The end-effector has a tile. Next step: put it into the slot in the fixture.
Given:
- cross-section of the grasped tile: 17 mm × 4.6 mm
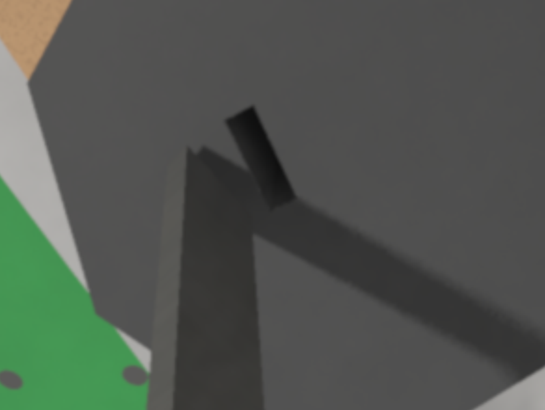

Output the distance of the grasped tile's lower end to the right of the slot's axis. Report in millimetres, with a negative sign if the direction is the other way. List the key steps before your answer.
Tip at [210, 189], slot at [262, 161]
Gap along the axis ≈ 3.0 mm
Pushed straight in, it lands at [212, 180]
Its miss has a component of 45.0 px to the left
Scale that way ≈ 5.6 px/mm
Offset = 45.0 / 5.6 = 8.0 mm
Answer: -8.0
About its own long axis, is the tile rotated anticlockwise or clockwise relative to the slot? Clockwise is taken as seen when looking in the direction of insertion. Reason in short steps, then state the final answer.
Across its tip, its midline runs from [201, 198] to [220, 180]
Matched to the slot, that would run from [199, 195] to [222, 183]
So it's rolled about 14° anticlockwise
Answer: anticlockwise
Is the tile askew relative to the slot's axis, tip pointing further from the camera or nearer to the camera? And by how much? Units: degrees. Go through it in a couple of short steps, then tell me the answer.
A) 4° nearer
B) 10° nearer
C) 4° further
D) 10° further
Tip at [210, 189]
50 mm back along its center line: [210, 366]
If it were straight, that would be at [168, 381]
The difference has a component of 20.4 px nearer to the camera
At about 5.46 px/mm, that's 20.4 / 5.46 = 3.7 mm
Its tail end leans asin(3.7 / 50) = 4° that way, so its tip points further from the camera
Answer: C
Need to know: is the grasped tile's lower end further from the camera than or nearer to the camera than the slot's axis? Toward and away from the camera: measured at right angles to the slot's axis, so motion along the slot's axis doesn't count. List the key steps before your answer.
Tip at [210, 189], slot at [262, 161]
Gap along the axis ≈ 3.0 mm
Pushed straight in, it lands at [212, 180]
Its miss has a component of 29.5 px further from the camera
Scale that way ≈ 5.47 px/mm
Offset = 29.5 / 5.47 = 5.4 mm
Answer: further
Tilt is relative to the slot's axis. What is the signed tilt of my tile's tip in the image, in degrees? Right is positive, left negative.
-6°
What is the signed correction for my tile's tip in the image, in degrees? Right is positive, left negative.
6°
